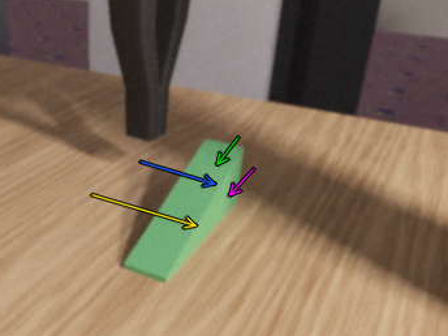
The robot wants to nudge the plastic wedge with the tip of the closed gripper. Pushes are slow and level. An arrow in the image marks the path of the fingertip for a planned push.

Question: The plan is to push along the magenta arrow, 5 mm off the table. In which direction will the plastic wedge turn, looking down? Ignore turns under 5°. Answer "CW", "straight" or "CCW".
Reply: straight
